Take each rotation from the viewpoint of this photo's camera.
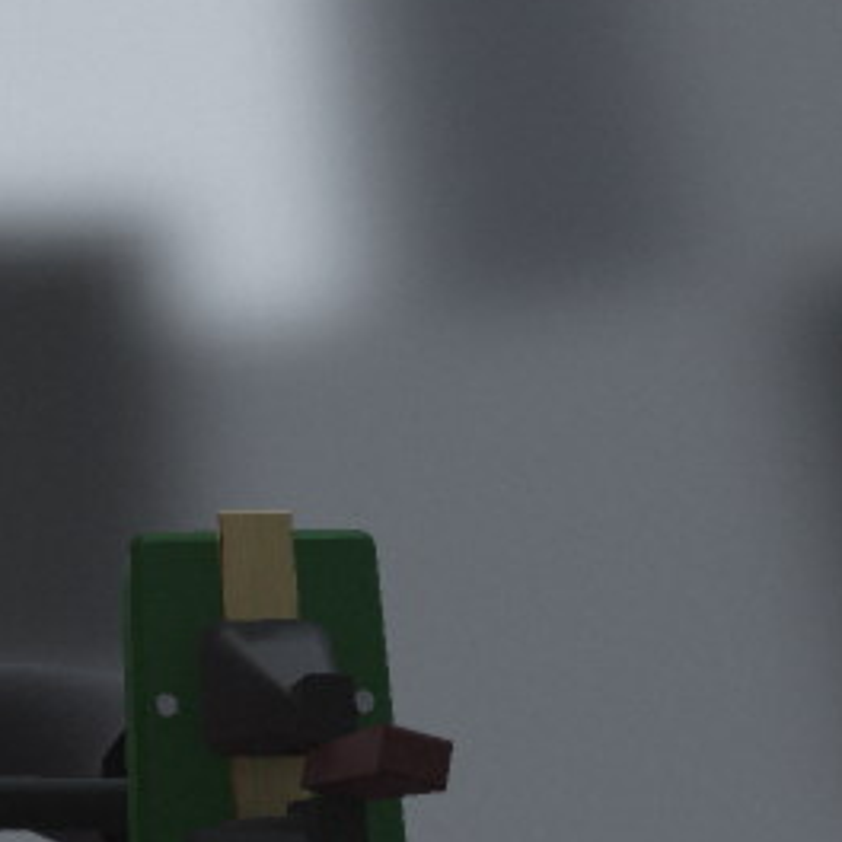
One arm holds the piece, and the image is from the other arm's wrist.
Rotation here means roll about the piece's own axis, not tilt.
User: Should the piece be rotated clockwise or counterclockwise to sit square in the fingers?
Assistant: Counterclockwise
